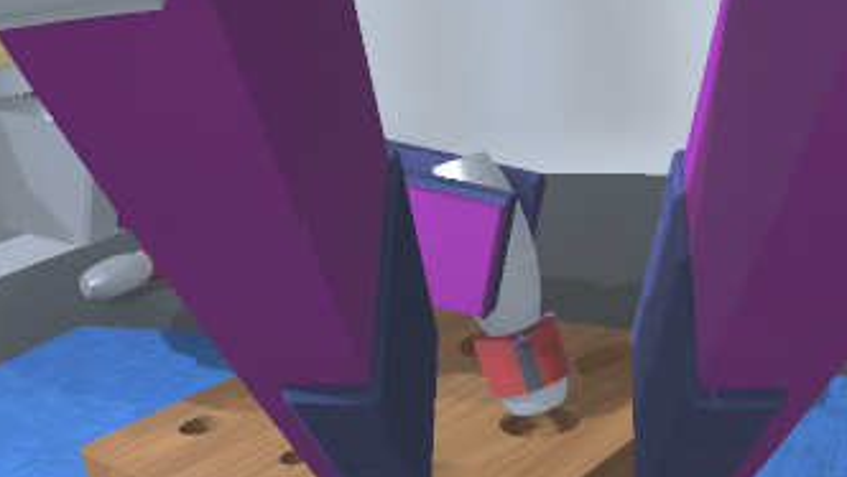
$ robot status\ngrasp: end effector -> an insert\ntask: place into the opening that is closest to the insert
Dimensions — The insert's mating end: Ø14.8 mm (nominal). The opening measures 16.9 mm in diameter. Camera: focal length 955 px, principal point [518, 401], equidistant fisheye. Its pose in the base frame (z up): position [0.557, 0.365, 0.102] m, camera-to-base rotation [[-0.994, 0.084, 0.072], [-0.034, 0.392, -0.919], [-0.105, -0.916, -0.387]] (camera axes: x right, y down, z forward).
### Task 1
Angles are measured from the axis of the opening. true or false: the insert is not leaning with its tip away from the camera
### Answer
true
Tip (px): [538, 404]
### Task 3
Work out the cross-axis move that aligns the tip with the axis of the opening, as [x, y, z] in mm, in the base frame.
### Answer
[-0.1, -0.5, 0.0]
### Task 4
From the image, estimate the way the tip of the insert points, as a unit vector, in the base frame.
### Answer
[-0.20, 0.08, -0.98]
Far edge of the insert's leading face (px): [538, 395]
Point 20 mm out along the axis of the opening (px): [532, 333]
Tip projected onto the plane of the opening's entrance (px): [540, 420]
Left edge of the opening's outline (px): [503, 423]
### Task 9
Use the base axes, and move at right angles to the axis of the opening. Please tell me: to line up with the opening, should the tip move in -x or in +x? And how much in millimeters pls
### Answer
0 mm
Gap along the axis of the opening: 4 mm
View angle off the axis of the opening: 66°
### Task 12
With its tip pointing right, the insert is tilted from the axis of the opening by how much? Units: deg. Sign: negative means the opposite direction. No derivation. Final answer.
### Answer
11
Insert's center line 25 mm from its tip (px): [503, 296]
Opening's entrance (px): [541, 419]
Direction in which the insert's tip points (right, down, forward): [0.30, 0.91, 0.29]
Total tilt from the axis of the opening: 13°
